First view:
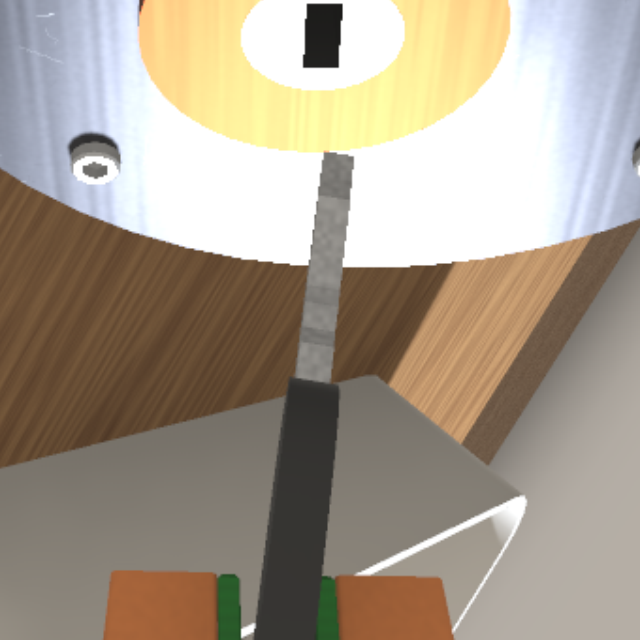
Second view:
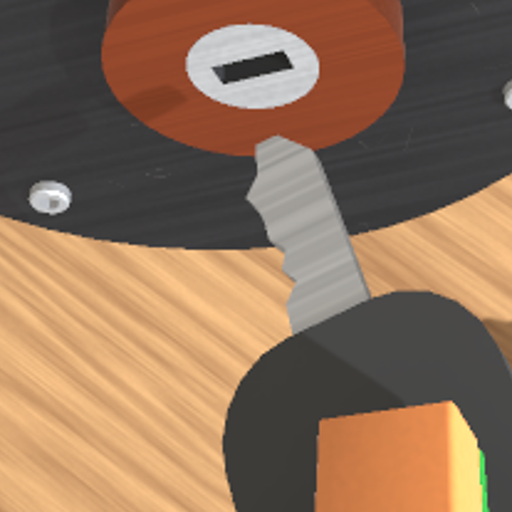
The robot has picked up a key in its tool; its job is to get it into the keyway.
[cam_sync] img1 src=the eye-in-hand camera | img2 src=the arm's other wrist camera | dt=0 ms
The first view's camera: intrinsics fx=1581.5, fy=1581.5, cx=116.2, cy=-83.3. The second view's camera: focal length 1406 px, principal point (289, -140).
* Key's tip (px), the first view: (338, 158)
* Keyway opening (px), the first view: (322, 36)
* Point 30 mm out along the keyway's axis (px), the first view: (351, 360)
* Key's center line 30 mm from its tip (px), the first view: (290, 562)
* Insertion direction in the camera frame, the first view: [0.03, -0.68, 0.73]
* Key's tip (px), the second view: (270, 145)
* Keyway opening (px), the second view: (252, 67)
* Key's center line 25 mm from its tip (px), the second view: (359, 395)
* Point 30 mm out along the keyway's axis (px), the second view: (235, 347)
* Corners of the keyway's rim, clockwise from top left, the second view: (210, 67), (283, 49), (294, 67), (222, 84)
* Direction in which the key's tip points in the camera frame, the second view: [-0.30, -0.68, 0.67]
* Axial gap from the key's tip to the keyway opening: 10.5 mm
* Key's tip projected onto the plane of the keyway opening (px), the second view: (275, 57)
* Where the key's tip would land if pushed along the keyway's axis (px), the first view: (329, 58)

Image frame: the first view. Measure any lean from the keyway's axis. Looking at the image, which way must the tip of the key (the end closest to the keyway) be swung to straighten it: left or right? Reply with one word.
left

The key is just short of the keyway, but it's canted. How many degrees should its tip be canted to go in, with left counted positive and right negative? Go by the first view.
+11°

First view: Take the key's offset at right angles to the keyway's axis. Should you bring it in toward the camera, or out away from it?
In toward the camera

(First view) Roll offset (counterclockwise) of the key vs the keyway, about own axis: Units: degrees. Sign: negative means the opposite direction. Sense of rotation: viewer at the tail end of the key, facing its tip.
-1

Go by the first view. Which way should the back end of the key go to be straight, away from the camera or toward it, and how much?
Toward the camera, 16 degrees.
